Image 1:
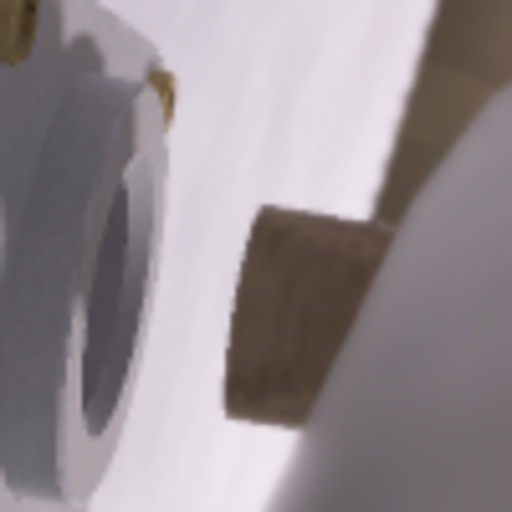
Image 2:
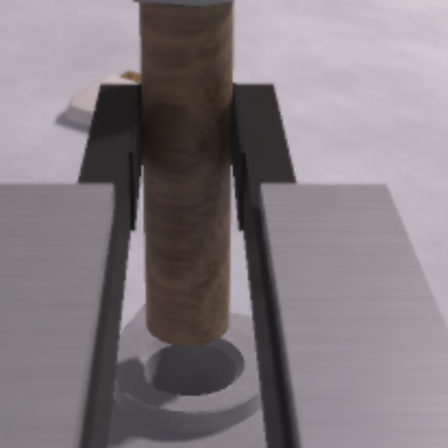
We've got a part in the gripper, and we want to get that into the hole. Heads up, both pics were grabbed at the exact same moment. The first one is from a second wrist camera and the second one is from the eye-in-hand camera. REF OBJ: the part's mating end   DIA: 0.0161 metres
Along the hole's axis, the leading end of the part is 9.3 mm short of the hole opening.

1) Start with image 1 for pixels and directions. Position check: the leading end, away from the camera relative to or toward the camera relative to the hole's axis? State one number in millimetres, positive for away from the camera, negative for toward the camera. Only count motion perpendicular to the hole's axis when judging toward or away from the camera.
0
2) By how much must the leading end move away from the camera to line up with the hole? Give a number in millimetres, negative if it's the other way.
0
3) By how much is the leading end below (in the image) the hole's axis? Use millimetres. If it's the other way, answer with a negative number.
0
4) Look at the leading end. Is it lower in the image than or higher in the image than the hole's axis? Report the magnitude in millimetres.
0 mm
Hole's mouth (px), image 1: [119, 295]
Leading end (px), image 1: [246, 311]
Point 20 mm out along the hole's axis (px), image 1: [392, 342]
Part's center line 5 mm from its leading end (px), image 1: [315, 323]
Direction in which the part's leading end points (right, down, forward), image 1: [-0.98, -0.16, -0.11]
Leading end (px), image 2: [187, 322]
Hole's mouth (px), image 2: [190, 362]
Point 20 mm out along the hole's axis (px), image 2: [190, 272]
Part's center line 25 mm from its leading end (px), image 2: [187, 204]
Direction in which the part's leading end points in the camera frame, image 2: [0.00, 0.93, 0.36]
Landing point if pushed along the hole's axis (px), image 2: [187, 362]
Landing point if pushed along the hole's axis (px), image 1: [119, 289]
